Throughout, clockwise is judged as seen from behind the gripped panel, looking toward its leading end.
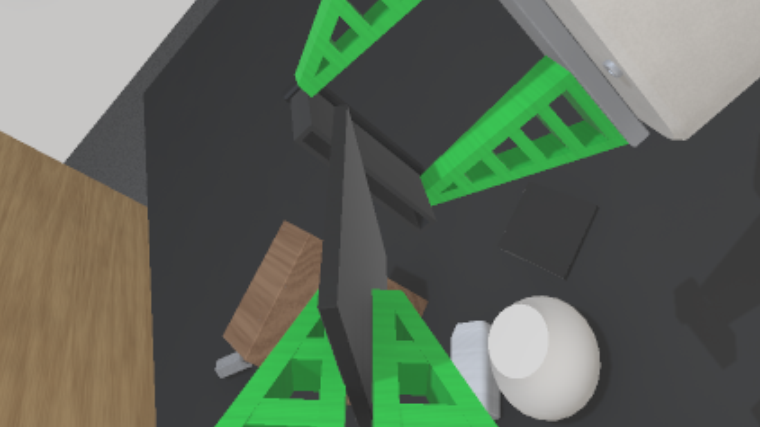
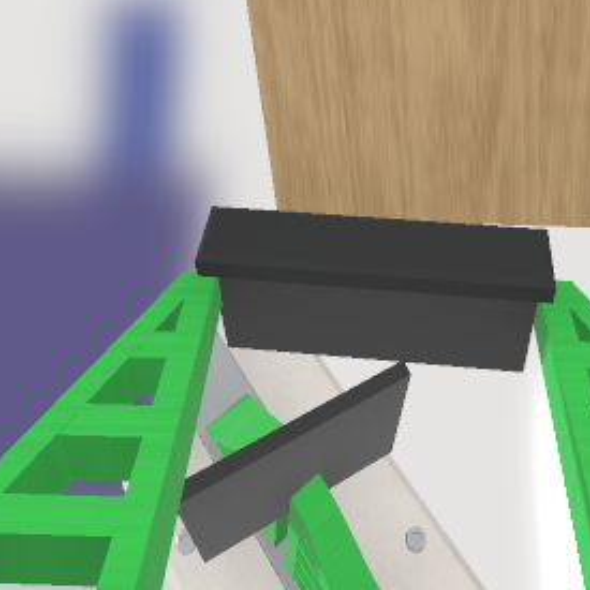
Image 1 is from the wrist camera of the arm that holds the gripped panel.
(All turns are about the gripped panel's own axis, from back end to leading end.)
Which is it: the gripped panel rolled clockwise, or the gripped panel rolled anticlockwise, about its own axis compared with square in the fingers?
anticlockwise
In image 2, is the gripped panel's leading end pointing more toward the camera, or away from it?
toward
